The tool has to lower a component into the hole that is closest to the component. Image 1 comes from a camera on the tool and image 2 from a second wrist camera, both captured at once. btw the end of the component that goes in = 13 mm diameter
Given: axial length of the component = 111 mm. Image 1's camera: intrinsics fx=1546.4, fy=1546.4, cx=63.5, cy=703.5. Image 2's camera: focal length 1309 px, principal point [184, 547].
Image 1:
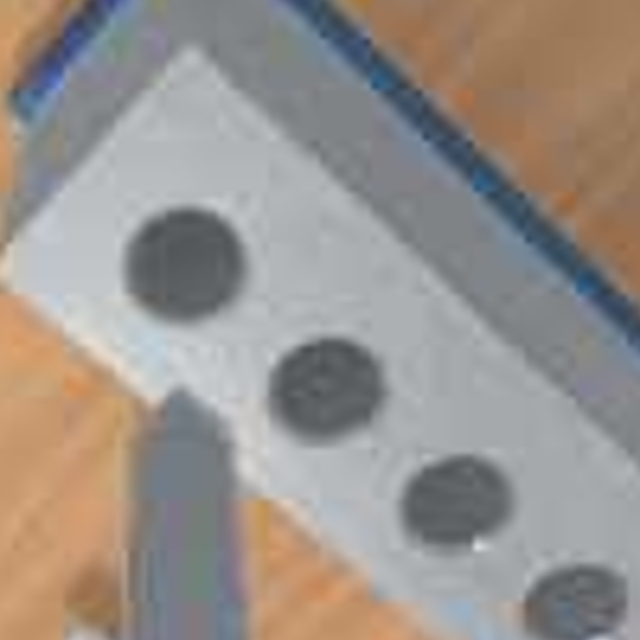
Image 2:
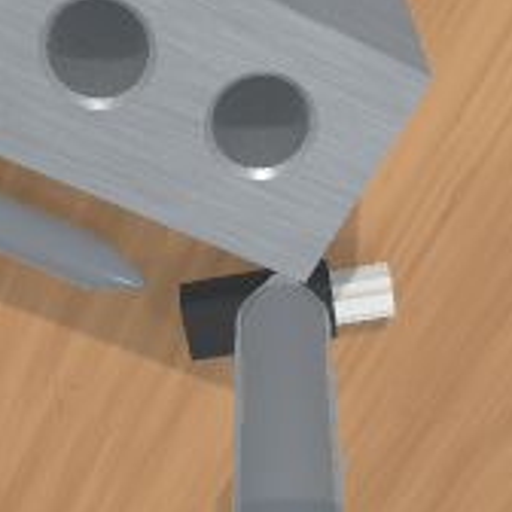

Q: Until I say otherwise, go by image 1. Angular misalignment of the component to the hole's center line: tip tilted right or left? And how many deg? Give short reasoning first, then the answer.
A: Tip at [179, 399]
30 mm back along its center line: [183, 542]
If it were straight, that would be at [173, 531]
The difference has a component of 10.4 px right
At about 9.22 px/mm, that's 10.4 / 9.22 = 1.1 mm
Its rear end leans asin(1.1 / 30) = 2° that way, so its tip points left
Answer: left, 2 degrees
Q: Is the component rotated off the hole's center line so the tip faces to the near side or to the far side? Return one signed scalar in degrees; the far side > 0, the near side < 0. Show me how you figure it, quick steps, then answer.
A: Tip at [179, 399]
30 mm back along its center line: [183, 542]
If it were straight, that would be at [173, 531]
The difference has a component of 10.4 px to the far side
At about 7.76 px/mm, that's 10.4 / 7.76 = 1.3 mm
Its rear end leans asin(1.3 / 30) = 2° that way, so its tip points to the near side
Answer: -2
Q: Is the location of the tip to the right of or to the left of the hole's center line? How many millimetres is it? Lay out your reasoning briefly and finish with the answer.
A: Tip at [179, 399], hole at [185, 269]
Gap along the axis ≈ 44.4 mm
Pushed straight in, it lands at [185, 253]
Its miss has a component of 1.2 px left
Scale that way ≈ 6.86 px/mm
Offset = 1.2 / 6.86 = 0.2 mm
Answer: left, 0.2 mm
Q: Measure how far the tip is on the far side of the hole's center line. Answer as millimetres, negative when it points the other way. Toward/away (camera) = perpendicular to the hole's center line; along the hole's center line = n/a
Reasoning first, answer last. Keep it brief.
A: Image 1: tip at [179, 399], hole at [185, 269]
Image 2: tip at [281, 281], hole at [260, 126]
Let g be the gap along the axis, d the offset away from image 1's camera, and s the offset to the right in image 1
s ≈ -0.2 mm
In image 1 it looks 15.4 mm out along the axis: 0.4 g + 0.92 d = 15.4
In image 2 it looks 21.7 mm out along the axis: 0.44 g - 0.89 d + 0.11 s = 21.7
Solving: g = 44.3 mm, d = -2.5 mm
Answer: -2.5
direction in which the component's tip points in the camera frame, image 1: [0.04, -0.67, 0.75]
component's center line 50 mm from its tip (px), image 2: [288, 501]
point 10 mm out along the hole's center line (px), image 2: [264, 154]
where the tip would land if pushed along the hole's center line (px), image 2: [265, 139]
